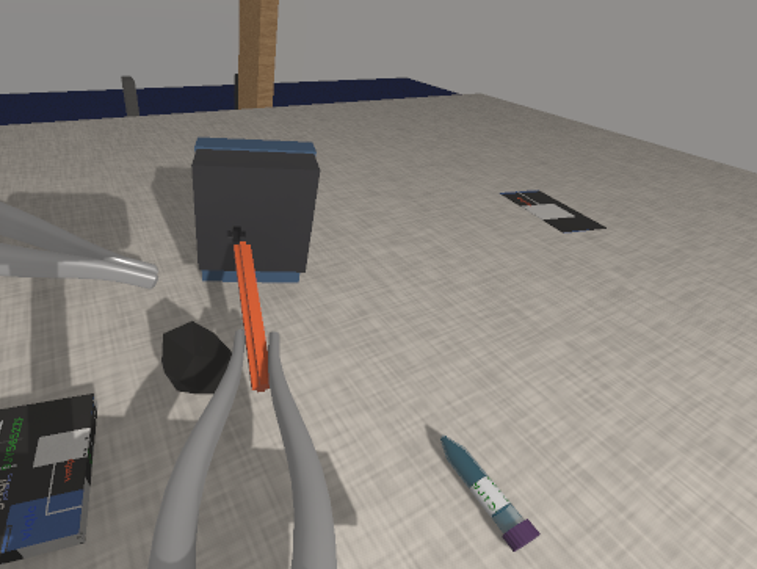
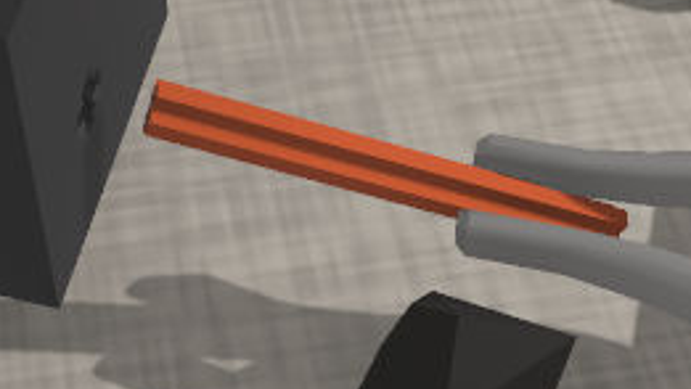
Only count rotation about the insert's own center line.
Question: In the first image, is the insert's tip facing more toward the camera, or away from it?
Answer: Away
